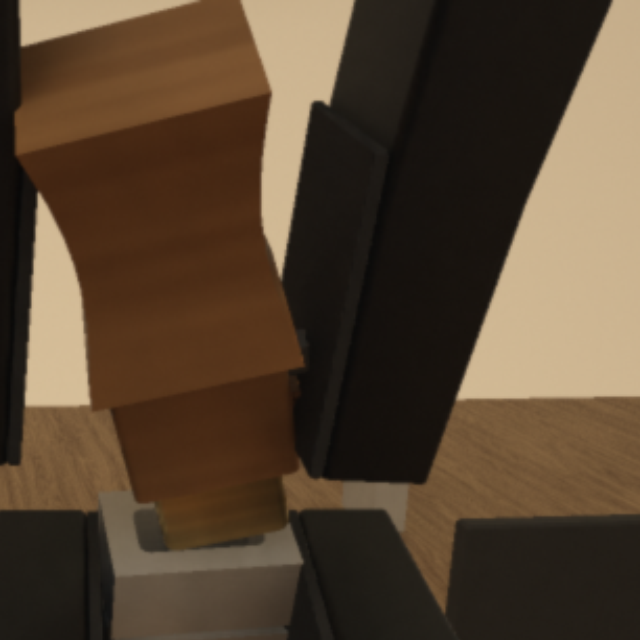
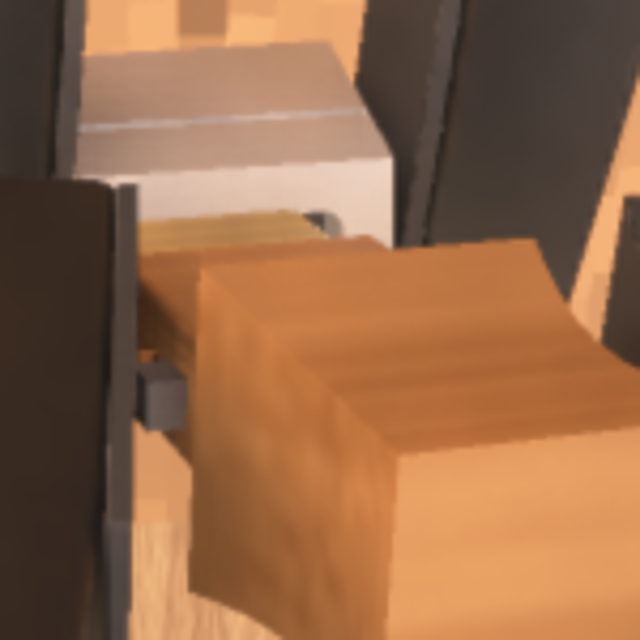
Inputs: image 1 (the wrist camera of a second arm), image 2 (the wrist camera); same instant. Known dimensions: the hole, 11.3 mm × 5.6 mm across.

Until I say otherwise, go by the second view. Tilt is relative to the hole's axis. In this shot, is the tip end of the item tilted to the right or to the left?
It's tilted to the left.

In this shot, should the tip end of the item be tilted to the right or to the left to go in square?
It should be tilted to the right.

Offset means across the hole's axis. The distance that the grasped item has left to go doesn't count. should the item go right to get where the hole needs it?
yes

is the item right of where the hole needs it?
no

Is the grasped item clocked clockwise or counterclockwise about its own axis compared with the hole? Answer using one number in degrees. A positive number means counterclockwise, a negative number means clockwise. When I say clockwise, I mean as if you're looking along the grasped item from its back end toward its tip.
-4

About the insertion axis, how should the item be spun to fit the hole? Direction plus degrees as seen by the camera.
CCW 4°

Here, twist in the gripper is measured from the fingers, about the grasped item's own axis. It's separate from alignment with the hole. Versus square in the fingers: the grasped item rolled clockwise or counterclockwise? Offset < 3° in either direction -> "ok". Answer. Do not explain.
ok

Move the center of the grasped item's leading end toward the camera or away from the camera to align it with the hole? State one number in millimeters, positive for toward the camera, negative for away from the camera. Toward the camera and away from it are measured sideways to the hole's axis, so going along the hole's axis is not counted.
-1.4

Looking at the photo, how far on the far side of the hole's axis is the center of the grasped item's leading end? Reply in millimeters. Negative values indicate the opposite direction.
-1.4
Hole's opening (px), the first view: (198, 526)
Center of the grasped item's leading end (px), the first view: (224, 520)
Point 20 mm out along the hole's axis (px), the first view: (222, 335)
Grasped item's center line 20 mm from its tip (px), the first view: (186, 334)
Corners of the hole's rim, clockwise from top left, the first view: (131, 509), (253, 501), (267, 544), (140, 553)
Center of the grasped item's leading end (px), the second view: (198, 262)
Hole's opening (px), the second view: (235, 268)
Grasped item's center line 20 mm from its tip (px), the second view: (354, 410)
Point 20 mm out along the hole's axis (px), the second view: (284, 425)
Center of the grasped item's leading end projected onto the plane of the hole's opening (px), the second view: (195, 253)
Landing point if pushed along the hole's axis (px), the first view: (223, 533)

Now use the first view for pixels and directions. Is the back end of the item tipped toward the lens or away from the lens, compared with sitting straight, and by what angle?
Toward the lens, 4°

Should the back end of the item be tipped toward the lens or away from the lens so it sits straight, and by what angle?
Away from the lens, 4°
